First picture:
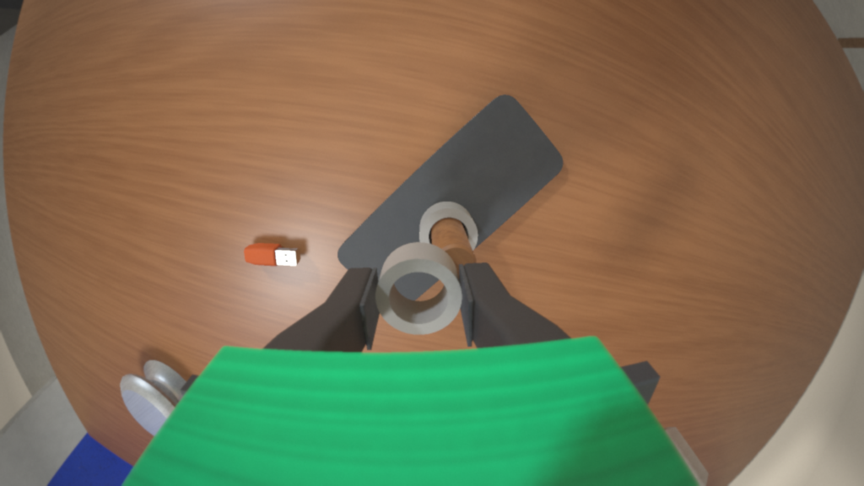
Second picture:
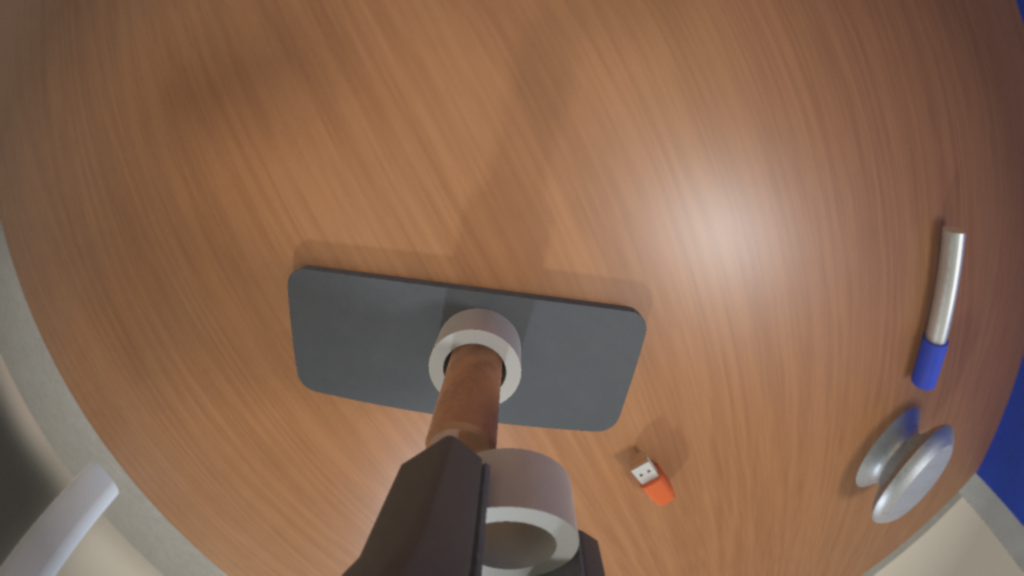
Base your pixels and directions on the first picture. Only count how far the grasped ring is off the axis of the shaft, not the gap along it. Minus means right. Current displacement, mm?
13.3 mm
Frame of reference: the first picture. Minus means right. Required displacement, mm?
-13.3 mm
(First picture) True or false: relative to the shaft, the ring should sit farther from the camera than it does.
False
